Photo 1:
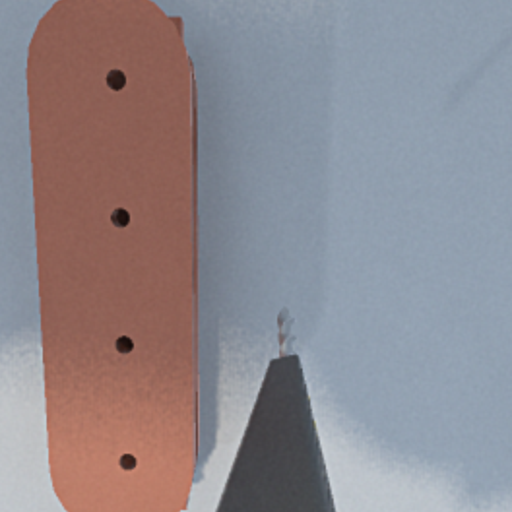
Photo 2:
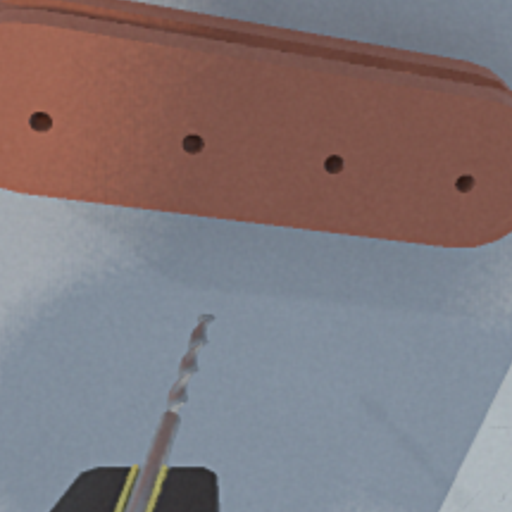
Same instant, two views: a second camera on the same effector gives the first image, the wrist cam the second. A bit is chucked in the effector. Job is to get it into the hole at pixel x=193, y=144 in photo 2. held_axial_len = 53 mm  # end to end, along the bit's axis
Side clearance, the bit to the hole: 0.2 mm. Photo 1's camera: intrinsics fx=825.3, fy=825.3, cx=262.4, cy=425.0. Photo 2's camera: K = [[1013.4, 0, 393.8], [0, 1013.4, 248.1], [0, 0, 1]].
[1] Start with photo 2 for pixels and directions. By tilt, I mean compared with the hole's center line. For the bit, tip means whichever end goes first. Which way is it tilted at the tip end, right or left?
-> right

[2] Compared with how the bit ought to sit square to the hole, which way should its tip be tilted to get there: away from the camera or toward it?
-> Toward it

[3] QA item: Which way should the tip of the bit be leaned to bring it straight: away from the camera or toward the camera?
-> The tip should be leaned 2° toward the camera.

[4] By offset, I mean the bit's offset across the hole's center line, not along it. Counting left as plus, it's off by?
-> -2 mm

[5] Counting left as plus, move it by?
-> 2 mm

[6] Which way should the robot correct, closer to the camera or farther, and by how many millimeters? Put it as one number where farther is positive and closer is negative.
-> -32 mm
